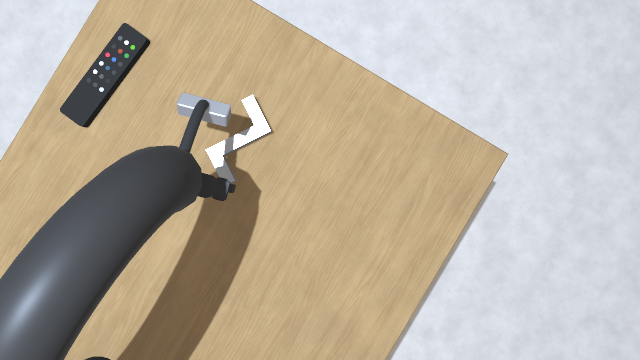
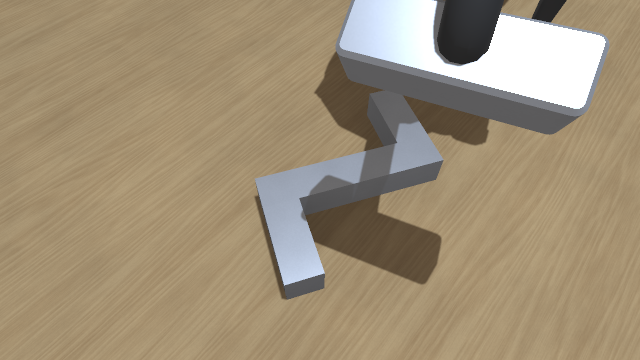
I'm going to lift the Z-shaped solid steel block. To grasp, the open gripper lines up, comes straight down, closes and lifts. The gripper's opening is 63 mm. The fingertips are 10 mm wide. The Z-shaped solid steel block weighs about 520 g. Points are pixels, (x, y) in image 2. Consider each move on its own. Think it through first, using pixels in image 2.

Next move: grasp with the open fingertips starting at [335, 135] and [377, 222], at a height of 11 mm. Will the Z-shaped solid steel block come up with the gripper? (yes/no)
Way in: clear.
The fingers overlap it by 8 mm from their tips.
Width at the pads: 18 mm
Once gripped, the pads press on it head-on.
Weight: about 520 g
Center of mass: [349, 179], 3 mm horizontally from the middle of where it's gripped
The pads can hold that.
Answer: yes

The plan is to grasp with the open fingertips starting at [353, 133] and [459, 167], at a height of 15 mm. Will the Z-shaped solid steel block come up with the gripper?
Way in: clear.
The fingers overlap it by 4 mm from their tips.
Width at the pads: 32 mm
Once gripped, the pads press on it about 20° from head-on.
Weight: about 520 g
Center of mass: [349, 179], 40 mm horizontally from the middle of where it's gripped
The pads can hold that.
Answer: Yes.

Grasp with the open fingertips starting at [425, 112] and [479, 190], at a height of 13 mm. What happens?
Way in: clear.
Between the pads: nothing. They close 6 mm to the side of it.
Answer: The fingers miss it, and close on air.

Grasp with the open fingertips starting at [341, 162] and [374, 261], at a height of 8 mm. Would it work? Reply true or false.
Way in: clear.
The fingers overlap it by 11 mm from their tips.
Width at the pads: 19 mm
Once gripped, the pads press on it head-on.
Weight: about 520 g
Center of mass: [349, 179], 1 mm horizontally from the middle of where it's gripped
The pads can hold that.
Answer: true

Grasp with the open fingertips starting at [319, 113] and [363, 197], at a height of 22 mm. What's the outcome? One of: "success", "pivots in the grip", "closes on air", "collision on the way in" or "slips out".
Way in: clear.
Between the pads: nothing. They close 4 mm short of it.
Answer: closes on air

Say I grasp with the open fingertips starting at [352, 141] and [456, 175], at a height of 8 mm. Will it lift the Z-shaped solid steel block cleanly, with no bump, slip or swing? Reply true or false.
Way in: clear.
The fingers overlap it by 11 mm from their tips.
Width at the pads: 32 mm
Once gripped, the pads press on it about 20° from head-on.
Weight: about 520 g
Center of mass: [349, 179], 40 mm horizontally from the middle of where it's gripped
The pads can hold that.
Answer: true
